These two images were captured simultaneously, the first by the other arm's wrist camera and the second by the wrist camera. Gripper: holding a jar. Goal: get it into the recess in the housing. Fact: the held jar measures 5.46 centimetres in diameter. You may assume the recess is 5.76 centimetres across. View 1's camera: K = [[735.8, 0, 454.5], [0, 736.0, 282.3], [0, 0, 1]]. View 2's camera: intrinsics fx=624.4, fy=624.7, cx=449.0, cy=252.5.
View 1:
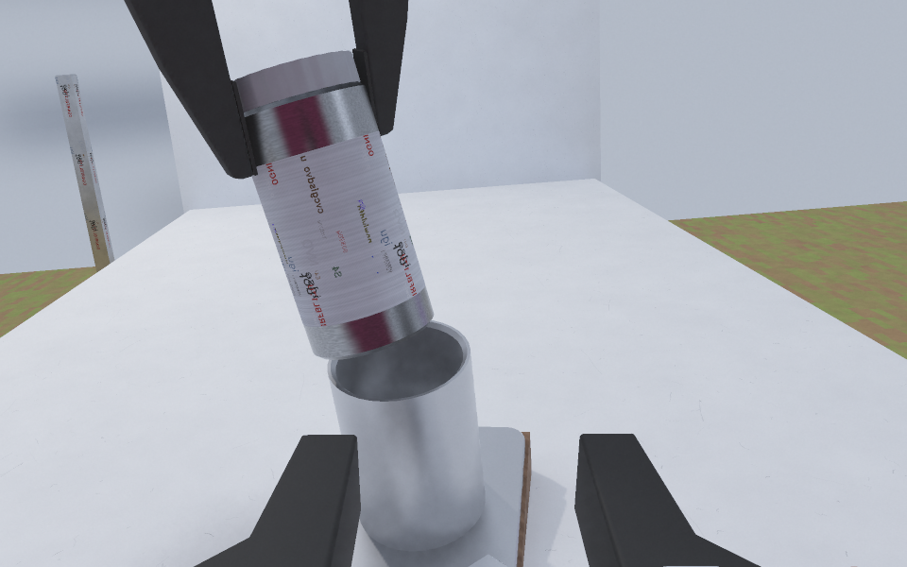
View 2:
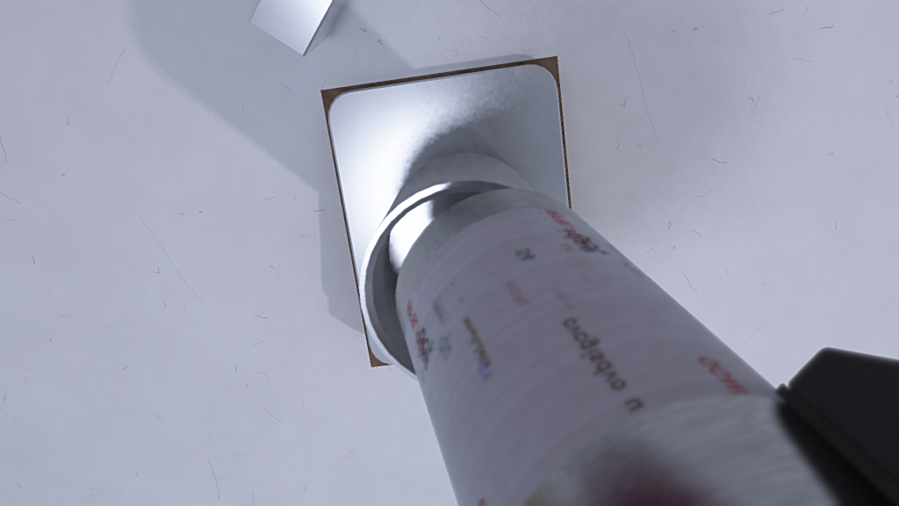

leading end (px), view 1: (374, 335)
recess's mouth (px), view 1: (398, 356)
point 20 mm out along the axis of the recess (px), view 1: (392, 318)
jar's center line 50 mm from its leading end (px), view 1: (339, 225)
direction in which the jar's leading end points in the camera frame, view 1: [0.27, 0.94, 0.22]
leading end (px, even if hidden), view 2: (497, 284)
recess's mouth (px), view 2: (470, 291)
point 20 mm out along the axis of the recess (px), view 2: (472, 315)
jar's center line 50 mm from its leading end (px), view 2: (576, 405)
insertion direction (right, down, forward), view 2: [0.01, -0.24, 0.97]
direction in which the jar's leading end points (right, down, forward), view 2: [-0.24, -0.42, 0.88]
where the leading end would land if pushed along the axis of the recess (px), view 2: (493, 269)
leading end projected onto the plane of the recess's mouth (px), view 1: (380, 364)

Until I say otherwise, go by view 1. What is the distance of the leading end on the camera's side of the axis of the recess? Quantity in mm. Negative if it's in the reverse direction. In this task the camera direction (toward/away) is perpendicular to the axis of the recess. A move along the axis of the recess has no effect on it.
3

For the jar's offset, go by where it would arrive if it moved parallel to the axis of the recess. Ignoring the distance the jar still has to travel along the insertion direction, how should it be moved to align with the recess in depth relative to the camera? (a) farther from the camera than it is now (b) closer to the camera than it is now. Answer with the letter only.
a

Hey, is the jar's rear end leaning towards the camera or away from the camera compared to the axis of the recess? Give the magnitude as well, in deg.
away, 16°

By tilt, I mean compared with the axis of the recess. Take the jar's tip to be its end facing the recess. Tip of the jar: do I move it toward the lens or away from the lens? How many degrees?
Away from the lens, 16°

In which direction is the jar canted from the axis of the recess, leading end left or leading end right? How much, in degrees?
right, 8°

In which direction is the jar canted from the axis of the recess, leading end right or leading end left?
right

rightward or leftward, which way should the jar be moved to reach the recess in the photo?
rightward

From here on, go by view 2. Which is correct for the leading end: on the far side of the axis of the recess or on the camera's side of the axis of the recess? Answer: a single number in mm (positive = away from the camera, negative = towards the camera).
-6

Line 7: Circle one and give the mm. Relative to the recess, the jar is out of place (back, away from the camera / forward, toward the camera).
Forward, toward the camera, 6 mm
